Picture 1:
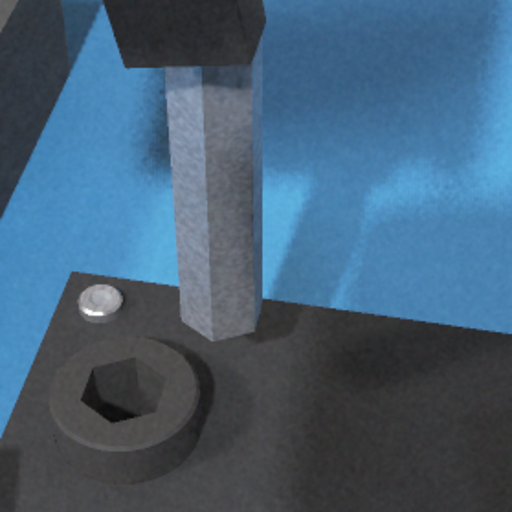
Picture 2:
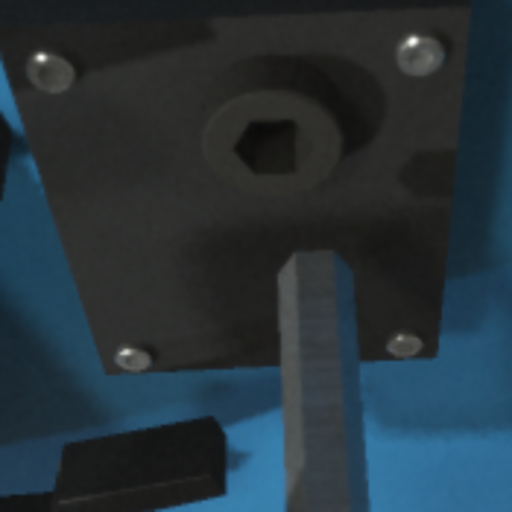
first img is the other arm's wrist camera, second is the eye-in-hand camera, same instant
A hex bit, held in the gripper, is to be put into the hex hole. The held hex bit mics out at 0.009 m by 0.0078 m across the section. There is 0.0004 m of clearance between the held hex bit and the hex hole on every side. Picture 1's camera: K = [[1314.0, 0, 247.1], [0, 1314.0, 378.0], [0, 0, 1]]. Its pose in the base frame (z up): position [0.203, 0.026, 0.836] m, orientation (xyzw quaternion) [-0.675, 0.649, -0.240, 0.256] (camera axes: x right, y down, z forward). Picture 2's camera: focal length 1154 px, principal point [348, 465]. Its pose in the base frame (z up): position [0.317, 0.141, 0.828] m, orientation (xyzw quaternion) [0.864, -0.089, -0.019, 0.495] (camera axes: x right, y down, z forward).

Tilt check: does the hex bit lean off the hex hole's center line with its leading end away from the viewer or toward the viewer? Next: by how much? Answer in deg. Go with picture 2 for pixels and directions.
0°
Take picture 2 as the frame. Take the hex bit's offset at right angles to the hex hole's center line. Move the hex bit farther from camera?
No
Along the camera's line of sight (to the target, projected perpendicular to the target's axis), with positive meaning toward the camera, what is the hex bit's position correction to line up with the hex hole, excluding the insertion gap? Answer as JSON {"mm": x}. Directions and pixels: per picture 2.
{"mm": 10.4}
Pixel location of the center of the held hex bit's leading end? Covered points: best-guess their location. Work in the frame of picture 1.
[222, 314]
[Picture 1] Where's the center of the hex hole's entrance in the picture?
[123, 389]
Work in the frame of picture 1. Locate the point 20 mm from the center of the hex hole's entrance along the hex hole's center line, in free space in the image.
[107, 258]
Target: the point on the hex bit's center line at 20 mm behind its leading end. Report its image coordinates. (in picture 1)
[217, 168]
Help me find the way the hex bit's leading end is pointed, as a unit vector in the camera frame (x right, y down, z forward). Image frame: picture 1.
[0.01, 0.66, 0.75]
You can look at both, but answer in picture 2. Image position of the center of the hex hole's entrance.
[273, 148]
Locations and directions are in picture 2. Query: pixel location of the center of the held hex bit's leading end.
[315, 268]
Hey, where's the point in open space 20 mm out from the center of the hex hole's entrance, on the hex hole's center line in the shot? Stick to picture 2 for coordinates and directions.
[278, 278]
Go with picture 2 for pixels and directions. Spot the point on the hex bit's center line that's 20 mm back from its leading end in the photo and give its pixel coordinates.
[322, 404]
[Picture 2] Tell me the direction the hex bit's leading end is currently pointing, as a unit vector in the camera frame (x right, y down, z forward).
[-0.06, -0.86, 0.51]
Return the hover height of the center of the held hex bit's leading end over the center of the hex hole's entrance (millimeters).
9.9
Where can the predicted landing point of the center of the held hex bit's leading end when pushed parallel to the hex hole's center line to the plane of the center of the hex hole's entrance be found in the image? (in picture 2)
[311, 208]
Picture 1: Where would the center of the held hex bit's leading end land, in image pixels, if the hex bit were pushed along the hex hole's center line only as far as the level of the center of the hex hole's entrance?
[224, 376]
